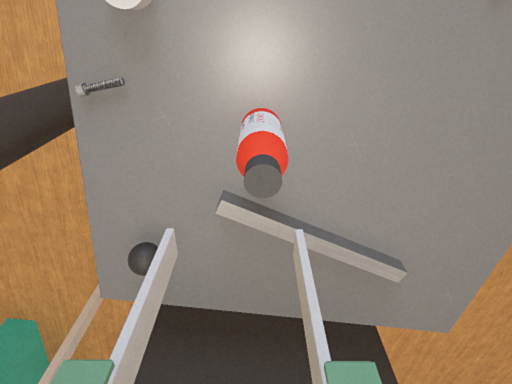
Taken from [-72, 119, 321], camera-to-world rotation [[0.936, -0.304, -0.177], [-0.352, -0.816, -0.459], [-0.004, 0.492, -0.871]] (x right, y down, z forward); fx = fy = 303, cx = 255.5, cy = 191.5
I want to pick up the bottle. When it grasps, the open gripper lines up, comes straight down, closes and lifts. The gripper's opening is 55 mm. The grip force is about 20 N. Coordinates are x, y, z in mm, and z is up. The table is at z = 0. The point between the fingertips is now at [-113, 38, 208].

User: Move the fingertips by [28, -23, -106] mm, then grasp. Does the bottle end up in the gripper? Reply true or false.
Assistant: false

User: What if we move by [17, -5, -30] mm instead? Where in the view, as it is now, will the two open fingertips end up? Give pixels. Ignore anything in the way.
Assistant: [220, 204] and [319, 204]

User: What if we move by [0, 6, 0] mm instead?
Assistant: [169, 230] and [289, 231]
